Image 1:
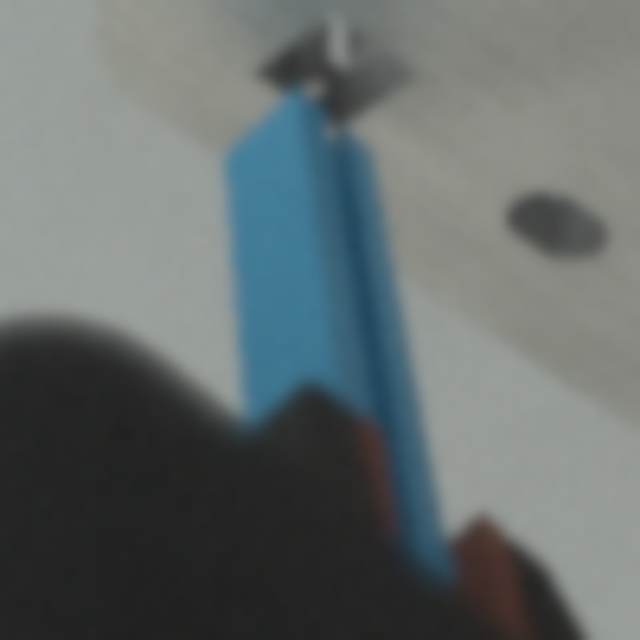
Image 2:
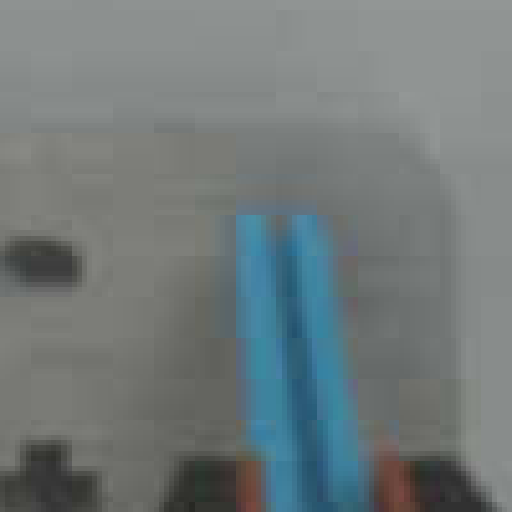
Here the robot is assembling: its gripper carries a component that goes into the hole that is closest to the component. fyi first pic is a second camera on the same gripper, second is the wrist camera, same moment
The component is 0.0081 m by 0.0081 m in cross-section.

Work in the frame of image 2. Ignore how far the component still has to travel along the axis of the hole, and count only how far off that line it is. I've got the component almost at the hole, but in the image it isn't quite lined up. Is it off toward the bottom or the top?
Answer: top
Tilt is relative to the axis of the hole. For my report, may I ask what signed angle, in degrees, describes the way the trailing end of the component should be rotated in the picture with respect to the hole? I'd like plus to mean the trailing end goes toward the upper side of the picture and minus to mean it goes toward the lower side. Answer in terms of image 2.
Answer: +18°
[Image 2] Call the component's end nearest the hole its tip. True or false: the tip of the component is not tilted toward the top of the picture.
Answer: False
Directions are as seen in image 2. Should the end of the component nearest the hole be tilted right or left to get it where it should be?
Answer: right
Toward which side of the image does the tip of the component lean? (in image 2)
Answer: Left
